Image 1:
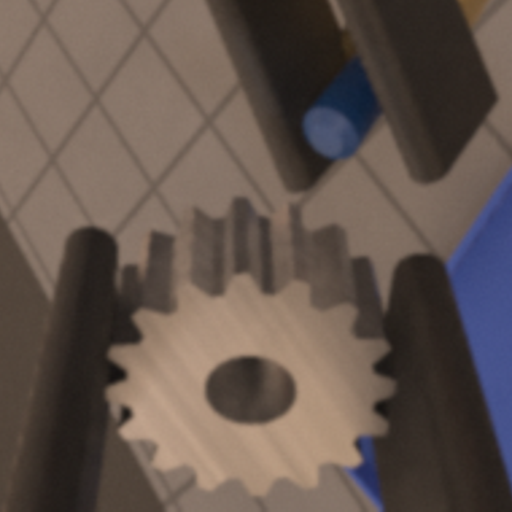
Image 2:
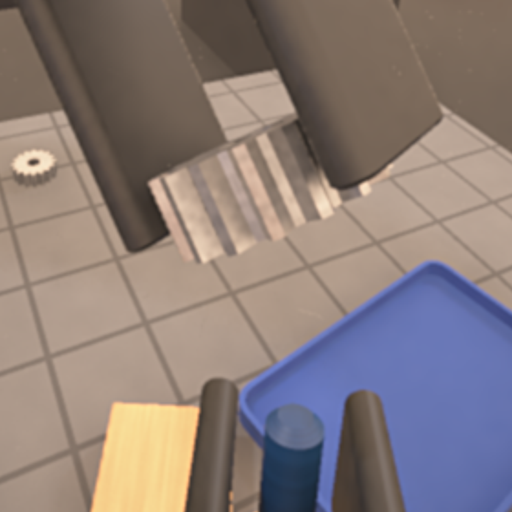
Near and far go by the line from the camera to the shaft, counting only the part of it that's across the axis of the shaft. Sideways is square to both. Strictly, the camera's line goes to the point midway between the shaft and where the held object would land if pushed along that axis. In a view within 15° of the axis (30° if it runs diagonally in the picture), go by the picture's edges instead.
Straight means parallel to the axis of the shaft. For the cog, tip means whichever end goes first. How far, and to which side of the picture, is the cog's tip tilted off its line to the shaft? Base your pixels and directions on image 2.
29° to the right
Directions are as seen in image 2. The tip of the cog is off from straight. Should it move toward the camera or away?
away
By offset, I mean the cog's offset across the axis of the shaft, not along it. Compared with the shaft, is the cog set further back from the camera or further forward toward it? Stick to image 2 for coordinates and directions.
Further back
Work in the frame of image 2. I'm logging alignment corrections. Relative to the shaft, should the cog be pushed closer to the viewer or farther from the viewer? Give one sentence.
It should be pushed closer to the viewer.
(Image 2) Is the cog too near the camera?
No
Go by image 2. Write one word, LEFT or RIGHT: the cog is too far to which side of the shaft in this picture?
LEFT
